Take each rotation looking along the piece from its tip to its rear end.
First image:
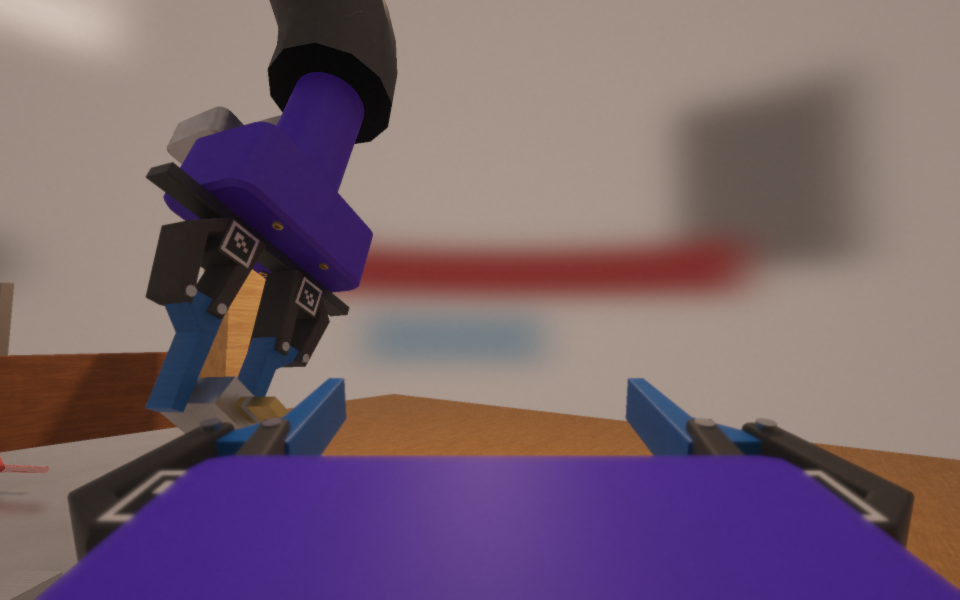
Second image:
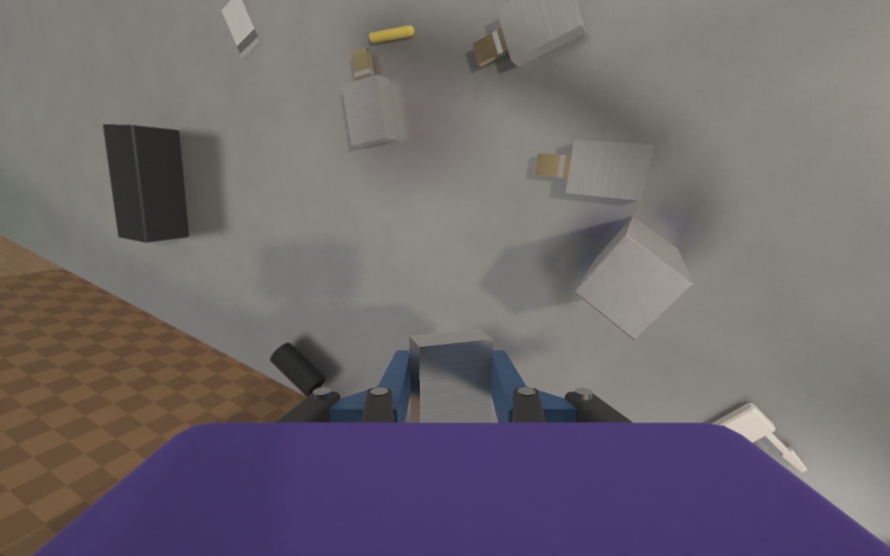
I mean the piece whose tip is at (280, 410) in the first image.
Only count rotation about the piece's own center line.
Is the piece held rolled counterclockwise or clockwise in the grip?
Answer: clockwise

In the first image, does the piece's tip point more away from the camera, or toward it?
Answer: toward
